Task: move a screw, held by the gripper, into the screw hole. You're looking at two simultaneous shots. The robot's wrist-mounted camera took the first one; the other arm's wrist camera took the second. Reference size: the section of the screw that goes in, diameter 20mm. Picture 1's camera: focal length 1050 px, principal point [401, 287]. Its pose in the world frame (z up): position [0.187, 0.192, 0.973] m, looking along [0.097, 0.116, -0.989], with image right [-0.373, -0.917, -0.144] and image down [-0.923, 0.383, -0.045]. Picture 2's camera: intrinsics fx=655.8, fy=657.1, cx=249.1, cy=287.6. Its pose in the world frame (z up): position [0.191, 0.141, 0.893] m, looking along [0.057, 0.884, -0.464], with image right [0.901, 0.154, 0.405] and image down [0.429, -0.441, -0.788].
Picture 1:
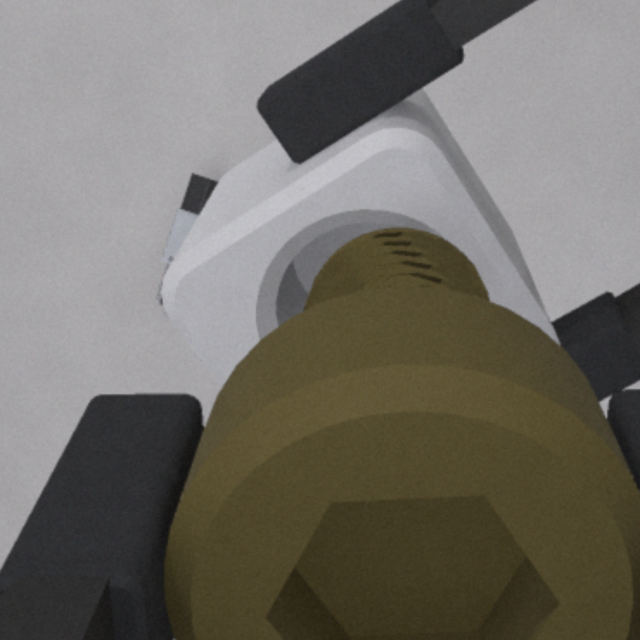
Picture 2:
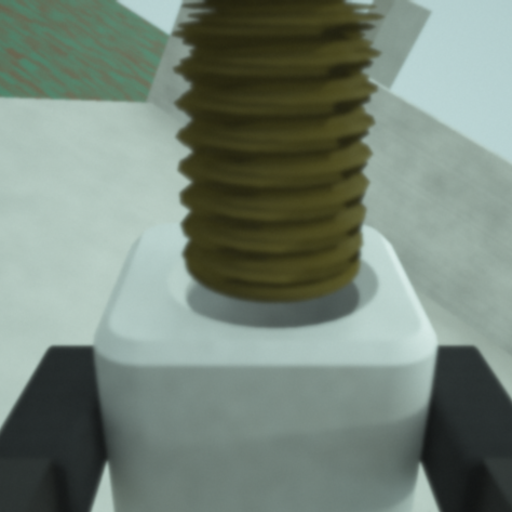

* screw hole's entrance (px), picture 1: [368, 317]
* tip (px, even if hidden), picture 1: [398, 312]
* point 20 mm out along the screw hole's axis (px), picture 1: [366, 396]
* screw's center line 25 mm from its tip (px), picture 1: [403, 418]
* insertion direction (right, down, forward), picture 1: [-0.02, -0.34, 0.94]
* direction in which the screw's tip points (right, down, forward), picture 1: [-0.02, -0.34, 0.94]
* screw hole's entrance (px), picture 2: [272, 275]
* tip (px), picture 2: [272, 265]
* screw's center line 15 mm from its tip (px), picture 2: [274, 128]
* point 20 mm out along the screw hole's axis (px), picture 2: [275, 101]
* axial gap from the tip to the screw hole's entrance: 3 mm
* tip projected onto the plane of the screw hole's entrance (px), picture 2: [271, 289]
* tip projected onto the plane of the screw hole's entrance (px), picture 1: [397, 302]
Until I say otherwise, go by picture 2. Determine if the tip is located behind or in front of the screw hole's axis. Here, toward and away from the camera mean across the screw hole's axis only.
in front
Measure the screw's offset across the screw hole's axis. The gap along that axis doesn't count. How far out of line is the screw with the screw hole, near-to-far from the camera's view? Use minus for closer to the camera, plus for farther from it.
-4 mm
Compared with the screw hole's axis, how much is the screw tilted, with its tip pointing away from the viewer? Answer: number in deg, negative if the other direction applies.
0
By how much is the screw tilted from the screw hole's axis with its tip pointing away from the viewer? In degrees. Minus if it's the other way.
0
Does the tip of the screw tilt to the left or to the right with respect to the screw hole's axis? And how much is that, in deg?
0 degrees
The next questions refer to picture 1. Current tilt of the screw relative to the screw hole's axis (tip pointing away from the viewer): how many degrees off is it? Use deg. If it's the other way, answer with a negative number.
0
